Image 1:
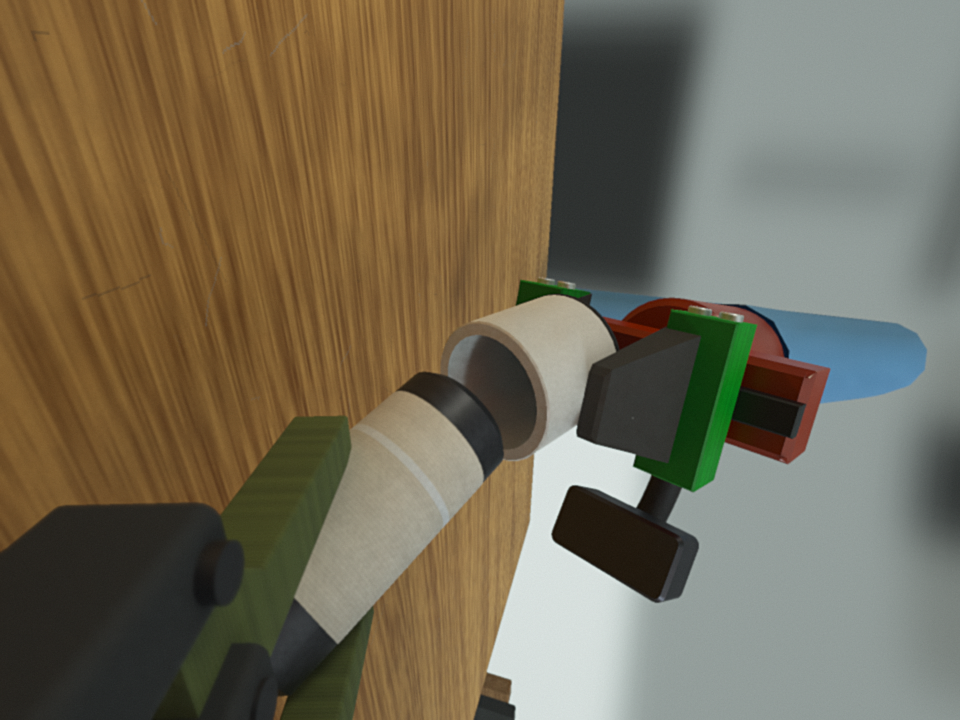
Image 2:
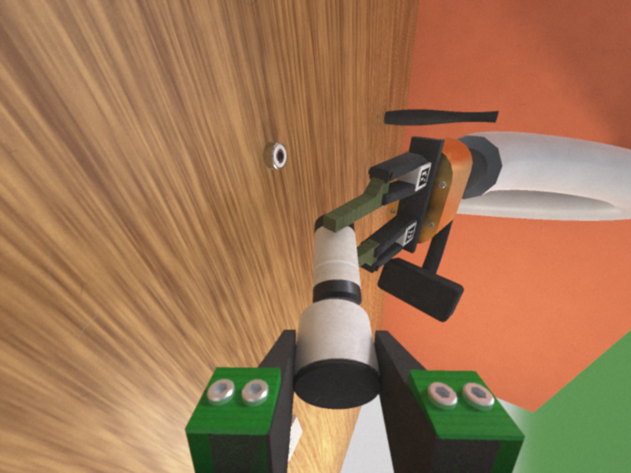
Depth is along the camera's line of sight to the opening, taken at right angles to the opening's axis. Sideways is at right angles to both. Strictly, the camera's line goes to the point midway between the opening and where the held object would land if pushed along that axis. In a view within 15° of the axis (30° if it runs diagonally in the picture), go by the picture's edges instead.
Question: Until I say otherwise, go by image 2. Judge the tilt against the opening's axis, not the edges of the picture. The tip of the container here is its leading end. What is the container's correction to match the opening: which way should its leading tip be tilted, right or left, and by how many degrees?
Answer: Right, 2 degrees

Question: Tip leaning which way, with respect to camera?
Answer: Away from the camera.

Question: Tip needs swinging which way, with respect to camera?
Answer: Toward the camera.

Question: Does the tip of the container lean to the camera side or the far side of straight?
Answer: It leans to the far side, by 20°.

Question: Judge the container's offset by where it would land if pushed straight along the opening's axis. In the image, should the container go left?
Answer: Yes

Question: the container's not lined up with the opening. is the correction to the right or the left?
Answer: to the left

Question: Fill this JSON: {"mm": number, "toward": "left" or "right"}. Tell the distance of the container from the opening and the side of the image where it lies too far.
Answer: {"mm": 2.3, "toward": "right"}
